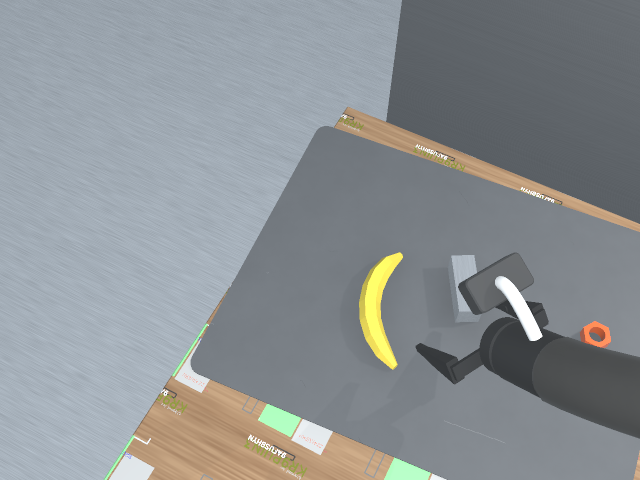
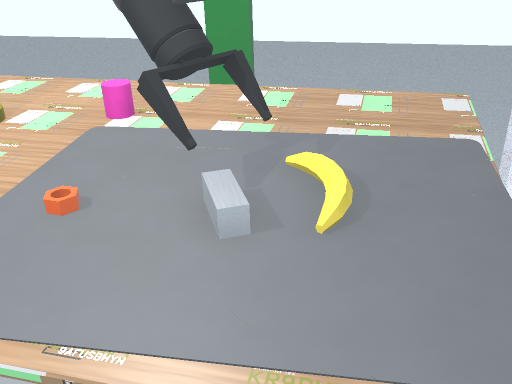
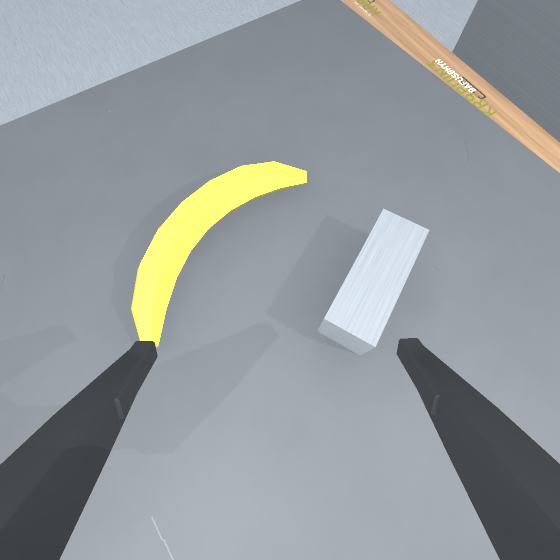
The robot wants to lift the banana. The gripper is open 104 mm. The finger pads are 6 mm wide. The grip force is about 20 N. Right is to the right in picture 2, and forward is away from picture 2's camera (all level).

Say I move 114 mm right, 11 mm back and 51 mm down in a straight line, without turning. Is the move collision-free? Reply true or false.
true
